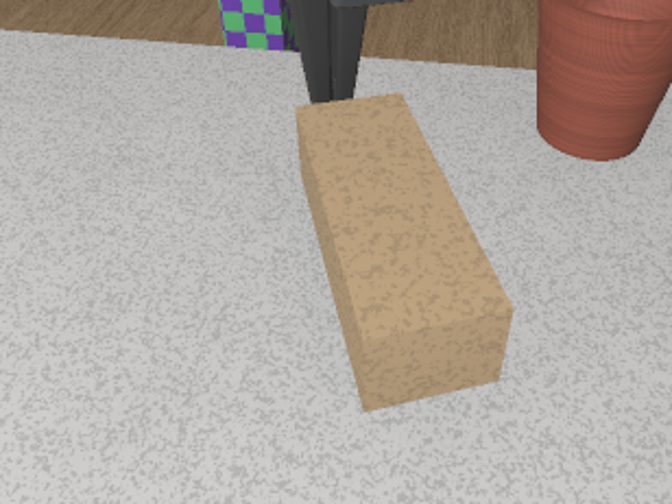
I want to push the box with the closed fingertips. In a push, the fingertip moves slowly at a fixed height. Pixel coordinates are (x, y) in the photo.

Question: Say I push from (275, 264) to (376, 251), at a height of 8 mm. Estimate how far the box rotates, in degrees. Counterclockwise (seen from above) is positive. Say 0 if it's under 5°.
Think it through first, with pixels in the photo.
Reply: In the photo, it goes mostly right.
The center of mass is at (385, 227). Projected to the push's height, it's at (384, 250).
The push's line passes through the center of mass.
Pushing right, through the center of mass, slides it with almost no turn.
Answer: 0
